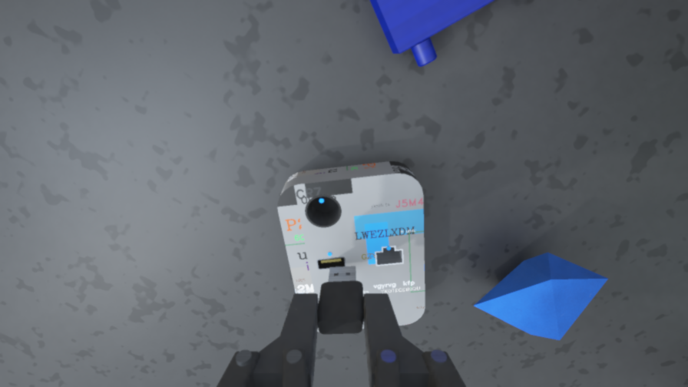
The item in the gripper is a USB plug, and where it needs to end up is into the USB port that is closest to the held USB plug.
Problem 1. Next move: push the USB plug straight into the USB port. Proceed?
Not yet. Tilt the USB plug's tail end 2.4° right, pivoting on its tip. Shift the USB plug 5.6 mm left. Then guide it straight in.
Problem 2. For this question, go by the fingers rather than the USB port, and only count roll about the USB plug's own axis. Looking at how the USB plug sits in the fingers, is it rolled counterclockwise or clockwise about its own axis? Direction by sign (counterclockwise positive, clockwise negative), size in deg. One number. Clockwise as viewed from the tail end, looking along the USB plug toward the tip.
5.4
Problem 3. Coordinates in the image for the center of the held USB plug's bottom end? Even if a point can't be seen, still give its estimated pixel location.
x=343, y=270
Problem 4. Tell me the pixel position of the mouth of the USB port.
x=331, y=263
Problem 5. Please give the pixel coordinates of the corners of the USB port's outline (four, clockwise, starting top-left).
x=317, y=260, x=343, y=257, x=345, y=266, x=318, y=269
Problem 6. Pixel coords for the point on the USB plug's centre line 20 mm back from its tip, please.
x=341, y=301
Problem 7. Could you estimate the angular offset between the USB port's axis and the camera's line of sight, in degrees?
35.2°
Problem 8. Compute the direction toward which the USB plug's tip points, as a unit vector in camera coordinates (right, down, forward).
[0.04, -0.42, 0.91]
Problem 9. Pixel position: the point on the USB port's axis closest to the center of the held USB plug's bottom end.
x=331, y=269
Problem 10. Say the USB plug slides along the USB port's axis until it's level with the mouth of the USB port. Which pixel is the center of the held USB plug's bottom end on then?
x=342, y=264
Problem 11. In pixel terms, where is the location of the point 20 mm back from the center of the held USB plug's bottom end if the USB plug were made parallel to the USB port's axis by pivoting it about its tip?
x=343, y=300
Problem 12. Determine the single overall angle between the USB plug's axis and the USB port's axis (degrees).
2.8°
